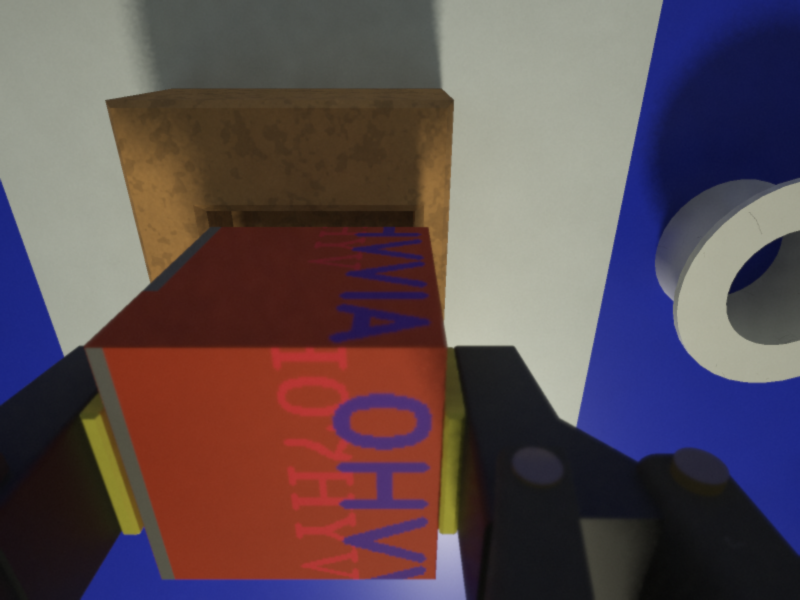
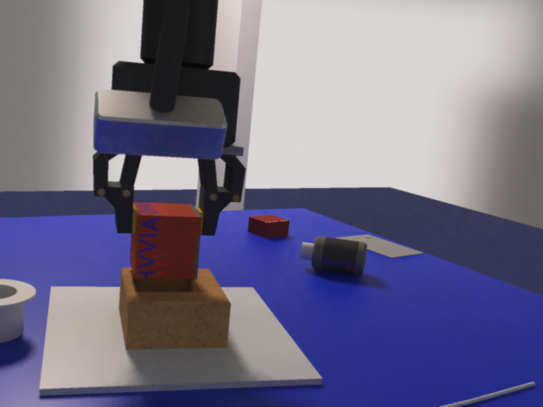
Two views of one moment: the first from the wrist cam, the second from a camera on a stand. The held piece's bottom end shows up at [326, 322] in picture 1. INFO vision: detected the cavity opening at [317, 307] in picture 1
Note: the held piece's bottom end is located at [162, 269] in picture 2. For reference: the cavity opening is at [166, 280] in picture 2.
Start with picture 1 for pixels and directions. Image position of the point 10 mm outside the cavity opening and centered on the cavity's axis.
[309, 330]

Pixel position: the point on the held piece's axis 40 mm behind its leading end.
[286, 472]

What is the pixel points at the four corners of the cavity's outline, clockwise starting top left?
[203, 213], [415, 213], [412, 386], [234, 386]

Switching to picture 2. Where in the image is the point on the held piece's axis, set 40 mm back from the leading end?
[166, 211]

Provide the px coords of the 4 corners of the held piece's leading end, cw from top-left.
[129, 260], [187, 261], [197, 279], [134, 279]

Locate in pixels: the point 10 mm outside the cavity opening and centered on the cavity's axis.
[167, 266]

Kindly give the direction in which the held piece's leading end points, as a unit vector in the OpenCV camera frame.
[-0.10, 0.98, 0.19]

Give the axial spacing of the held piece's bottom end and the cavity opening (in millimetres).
7.8 mm

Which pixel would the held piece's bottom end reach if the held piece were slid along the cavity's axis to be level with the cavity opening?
[161, 281]

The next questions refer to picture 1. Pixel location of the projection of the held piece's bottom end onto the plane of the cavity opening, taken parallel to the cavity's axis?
[331, 304]

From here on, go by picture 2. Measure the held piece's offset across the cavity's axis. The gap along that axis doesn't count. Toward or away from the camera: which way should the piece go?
Away from the camera

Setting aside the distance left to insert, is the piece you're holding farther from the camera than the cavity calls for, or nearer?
Nearer

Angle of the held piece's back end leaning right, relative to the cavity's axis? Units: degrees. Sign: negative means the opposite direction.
0

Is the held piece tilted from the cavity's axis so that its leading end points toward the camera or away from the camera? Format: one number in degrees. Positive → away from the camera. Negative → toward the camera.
0
